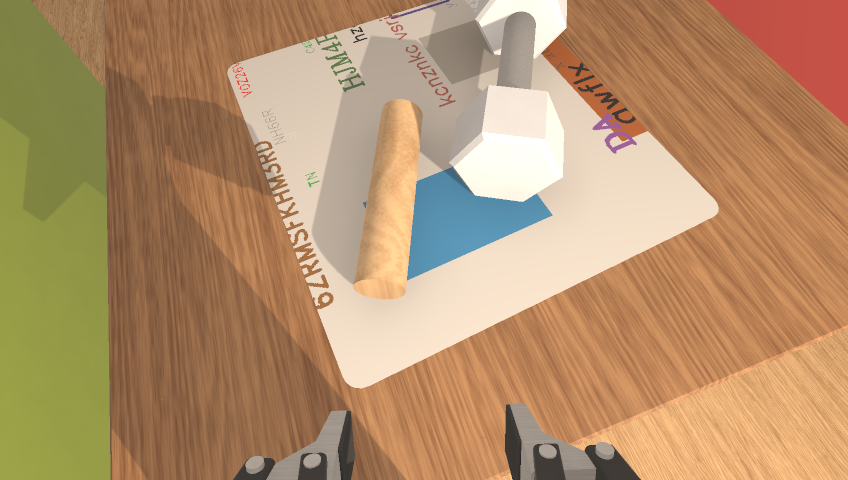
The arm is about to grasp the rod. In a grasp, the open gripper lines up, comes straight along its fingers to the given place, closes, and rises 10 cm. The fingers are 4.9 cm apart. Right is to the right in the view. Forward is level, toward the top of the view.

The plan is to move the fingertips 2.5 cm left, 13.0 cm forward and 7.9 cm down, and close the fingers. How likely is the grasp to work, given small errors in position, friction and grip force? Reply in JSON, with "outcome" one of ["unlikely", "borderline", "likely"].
{"outcome": "likely"}
